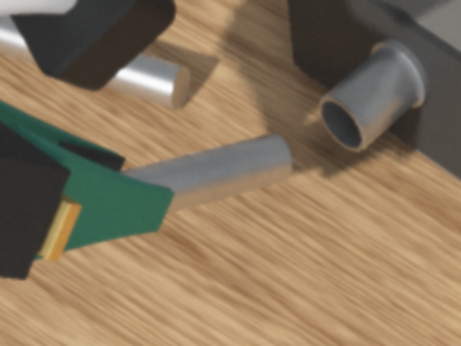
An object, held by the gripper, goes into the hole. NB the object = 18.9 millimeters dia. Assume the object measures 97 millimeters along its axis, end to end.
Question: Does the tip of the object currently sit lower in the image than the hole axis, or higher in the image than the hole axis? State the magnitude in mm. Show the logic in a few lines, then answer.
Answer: Tip at (278, 157), hole at (341, 124)
Gap along the axis ≈ 33.4 mm
Pushed straight in, it lands at (335, 108)
Its miss has a component of 16.9 px up in the image
Scale that way ≈ 2.59 px/mm
Offset = 16.9 / 2.59 = 6.5 mm
Final answer: higher, 6.5 mm

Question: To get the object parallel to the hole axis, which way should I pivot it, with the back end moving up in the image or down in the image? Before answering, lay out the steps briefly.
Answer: Tip at (278, 157)
30 mm back along its center line: (214, 174)
If it were straight, that would be at (225, 203)
The difference has a component of 29.3 px up in the image
At about 2.71 px/mm, that's 29.3 / 2.71 = 10.8 mm
Its back end leans asin(10.8 / 30) = 21° that way, so its tip points down in the image
Final answer: down

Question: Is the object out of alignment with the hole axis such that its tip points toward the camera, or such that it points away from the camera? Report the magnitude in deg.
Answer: away, 9°
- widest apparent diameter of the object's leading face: 50 px
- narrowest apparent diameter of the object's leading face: 25 px
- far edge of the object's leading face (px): (267, 165)
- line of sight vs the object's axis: 58°
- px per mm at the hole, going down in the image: 2.6
